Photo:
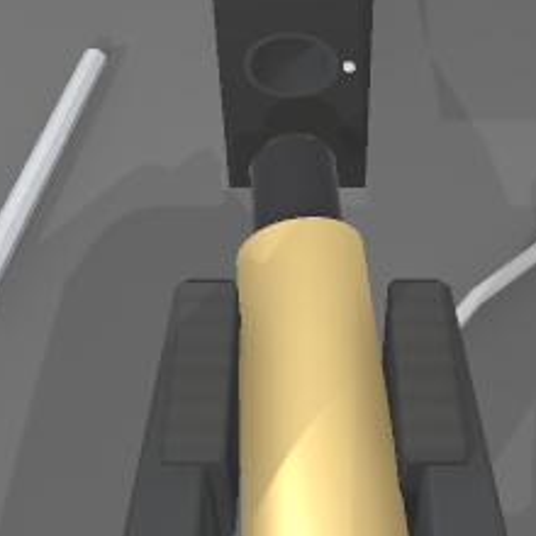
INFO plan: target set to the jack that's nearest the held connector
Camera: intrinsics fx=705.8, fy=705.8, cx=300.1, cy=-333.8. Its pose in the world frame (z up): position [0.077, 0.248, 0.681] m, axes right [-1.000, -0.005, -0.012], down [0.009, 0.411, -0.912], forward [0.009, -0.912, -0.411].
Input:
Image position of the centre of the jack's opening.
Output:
(291,65)

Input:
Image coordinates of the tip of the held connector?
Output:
(291,150)

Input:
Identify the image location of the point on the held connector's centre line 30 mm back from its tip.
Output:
(313,407)

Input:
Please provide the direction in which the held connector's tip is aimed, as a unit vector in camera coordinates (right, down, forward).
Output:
[-0.10, -0.43, 0.90]

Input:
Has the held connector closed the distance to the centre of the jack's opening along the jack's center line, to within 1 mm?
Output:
No

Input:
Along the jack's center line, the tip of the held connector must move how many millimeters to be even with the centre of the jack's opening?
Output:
10.3 mm

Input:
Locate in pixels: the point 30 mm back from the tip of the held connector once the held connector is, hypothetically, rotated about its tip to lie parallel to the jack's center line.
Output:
(287,406)

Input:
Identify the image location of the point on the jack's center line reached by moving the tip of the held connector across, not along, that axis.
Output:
(289,126)

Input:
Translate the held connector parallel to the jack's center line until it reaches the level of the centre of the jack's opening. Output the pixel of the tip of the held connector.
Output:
(292,89)

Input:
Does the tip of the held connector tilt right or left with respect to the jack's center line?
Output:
Left

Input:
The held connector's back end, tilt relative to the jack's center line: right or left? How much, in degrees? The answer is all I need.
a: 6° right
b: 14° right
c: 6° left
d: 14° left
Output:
a

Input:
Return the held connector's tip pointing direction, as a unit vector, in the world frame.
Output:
[0.11, -0.99, 0.02]

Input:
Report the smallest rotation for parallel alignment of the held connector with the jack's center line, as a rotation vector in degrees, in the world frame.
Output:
[1, 0, -6]

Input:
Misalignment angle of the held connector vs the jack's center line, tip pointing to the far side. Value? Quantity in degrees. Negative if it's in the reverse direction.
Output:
-1

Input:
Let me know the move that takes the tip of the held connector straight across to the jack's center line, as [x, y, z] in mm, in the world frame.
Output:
[0.1, 0.0, 6.0]

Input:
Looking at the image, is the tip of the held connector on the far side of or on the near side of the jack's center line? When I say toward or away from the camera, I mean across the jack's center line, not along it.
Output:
Far side

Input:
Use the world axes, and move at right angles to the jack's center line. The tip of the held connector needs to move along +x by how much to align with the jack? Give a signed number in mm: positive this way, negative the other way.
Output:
+0.1
